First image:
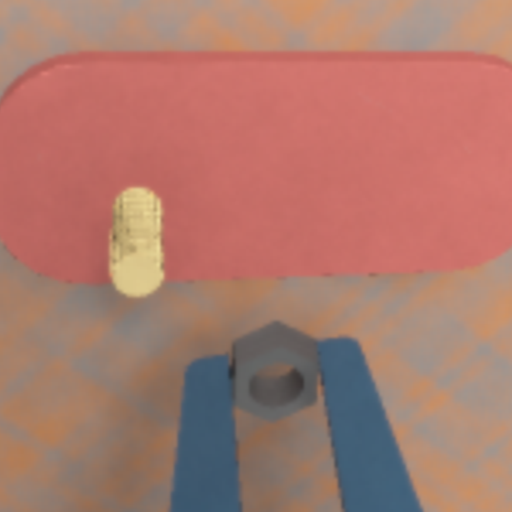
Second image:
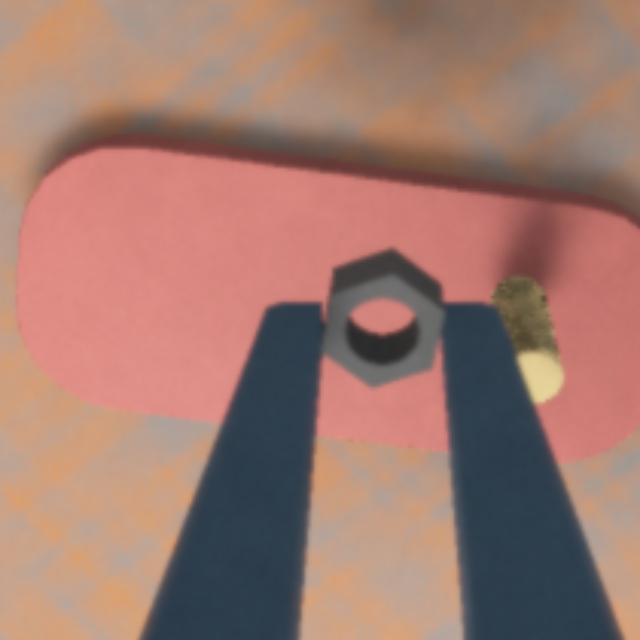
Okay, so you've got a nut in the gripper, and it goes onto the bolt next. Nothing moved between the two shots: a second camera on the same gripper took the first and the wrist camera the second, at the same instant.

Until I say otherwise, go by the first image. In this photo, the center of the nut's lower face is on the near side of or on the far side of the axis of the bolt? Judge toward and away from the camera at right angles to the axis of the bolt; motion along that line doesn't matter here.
far side
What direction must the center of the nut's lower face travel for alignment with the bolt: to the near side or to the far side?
near side
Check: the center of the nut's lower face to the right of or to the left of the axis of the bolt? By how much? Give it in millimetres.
14.6 mm right
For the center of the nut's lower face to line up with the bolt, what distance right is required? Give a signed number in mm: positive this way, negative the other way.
-14.6
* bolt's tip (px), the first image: [137, 276]
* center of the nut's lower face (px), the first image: [272, 356]
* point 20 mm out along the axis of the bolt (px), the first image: [138, 392]
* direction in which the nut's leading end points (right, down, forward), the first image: [-0.20, -0.45, 0.87]
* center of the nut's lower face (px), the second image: [382, 301]
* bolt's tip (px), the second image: [532, 378]
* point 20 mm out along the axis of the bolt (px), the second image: [560, 523]
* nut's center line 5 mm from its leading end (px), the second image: [382, 332]
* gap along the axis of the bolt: 4.8 mm
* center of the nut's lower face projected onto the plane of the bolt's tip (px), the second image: [383, 275]
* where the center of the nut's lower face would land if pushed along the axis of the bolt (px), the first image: [269, 331]
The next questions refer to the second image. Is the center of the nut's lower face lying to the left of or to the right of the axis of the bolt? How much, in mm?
13.0 mm left
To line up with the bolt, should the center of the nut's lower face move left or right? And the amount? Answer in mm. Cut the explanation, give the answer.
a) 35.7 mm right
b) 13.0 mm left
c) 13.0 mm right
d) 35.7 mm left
c
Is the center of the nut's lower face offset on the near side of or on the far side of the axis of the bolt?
near side
